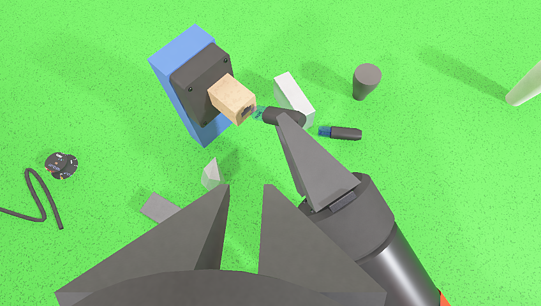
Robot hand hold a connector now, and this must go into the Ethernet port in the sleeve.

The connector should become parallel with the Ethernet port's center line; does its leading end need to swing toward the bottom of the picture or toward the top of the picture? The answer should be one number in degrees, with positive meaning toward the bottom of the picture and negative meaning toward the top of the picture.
-20
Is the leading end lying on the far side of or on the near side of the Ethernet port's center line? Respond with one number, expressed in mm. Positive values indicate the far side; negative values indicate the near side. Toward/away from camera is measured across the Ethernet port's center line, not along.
1.4
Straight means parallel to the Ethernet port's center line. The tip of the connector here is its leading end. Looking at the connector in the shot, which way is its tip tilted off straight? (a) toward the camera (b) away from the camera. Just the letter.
b
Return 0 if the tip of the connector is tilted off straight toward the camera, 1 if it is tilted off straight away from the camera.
1
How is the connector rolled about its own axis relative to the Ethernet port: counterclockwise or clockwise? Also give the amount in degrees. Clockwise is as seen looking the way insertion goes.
Hard to tell from this view: probably between 7° clockwise and 29° counterclockwise. I'd look again from closer, or from another side.
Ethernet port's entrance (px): (246, 111)
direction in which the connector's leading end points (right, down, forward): [-0.75, -0.22, 0.63]
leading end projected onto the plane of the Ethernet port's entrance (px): (249, 107)
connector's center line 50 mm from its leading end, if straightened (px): (297, 146)
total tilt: 31°
